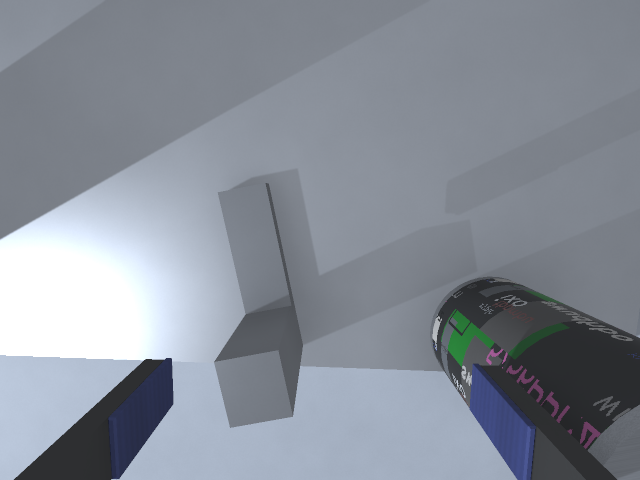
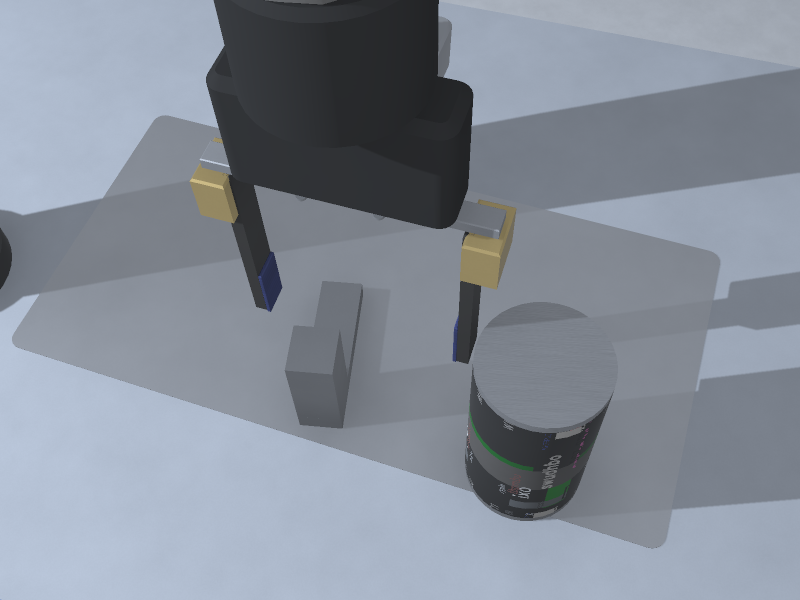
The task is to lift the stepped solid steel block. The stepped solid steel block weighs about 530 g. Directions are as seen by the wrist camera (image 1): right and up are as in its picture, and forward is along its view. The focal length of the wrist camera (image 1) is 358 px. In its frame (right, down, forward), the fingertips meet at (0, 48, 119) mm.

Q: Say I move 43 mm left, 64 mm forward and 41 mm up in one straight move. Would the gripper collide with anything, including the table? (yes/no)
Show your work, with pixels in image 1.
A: Path of the gripper's tip: (321, 383) to (237, 253)
Height above the table: 87 mm to 19 mm
Nothing is in the way.
Answer: no
